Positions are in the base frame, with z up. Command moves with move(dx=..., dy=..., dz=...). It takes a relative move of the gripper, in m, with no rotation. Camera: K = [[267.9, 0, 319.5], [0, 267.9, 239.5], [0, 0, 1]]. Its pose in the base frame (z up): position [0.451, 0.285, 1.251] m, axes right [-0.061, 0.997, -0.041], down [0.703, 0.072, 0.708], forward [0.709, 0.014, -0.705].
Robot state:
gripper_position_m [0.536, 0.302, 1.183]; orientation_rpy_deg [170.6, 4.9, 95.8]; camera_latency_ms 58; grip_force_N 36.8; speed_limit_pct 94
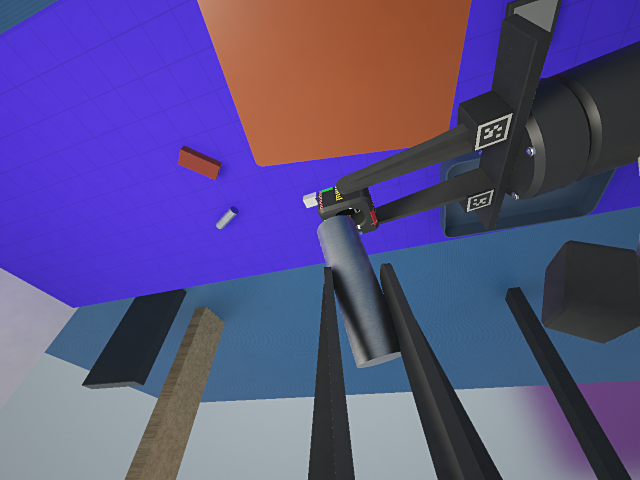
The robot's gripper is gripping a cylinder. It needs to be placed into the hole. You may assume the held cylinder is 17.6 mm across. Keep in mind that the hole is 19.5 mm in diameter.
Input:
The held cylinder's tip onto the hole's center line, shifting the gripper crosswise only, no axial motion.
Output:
move(dx=0.032, dy=0.014, dz=-0.008)
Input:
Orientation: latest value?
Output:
[170.6, 4.9, 95.8]
